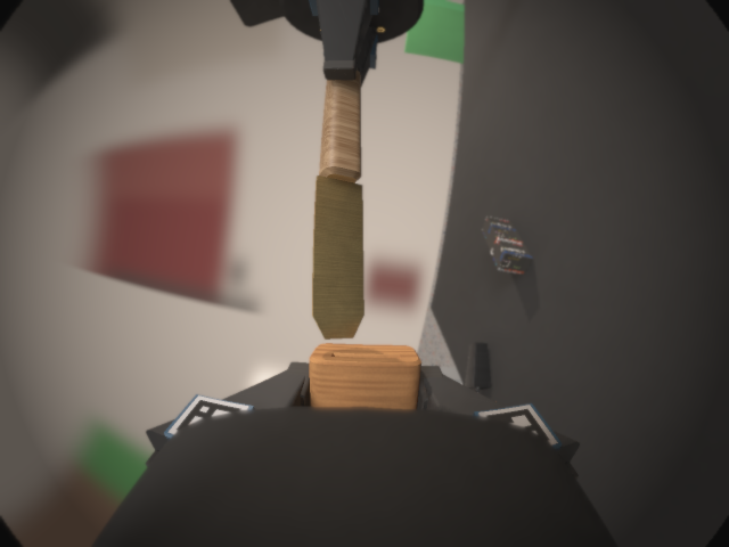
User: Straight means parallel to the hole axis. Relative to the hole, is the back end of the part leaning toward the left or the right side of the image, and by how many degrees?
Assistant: Toward the left side, 2 degrees

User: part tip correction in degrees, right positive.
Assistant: -2

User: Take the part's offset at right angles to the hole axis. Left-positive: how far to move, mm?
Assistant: -8.8 mm

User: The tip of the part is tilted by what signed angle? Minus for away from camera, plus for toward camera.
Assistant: +10°

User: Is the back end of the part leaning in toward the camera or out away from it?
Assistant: away

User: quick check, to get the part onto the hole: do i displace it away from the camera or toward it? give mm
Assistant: toward the camera, 8.1 mm
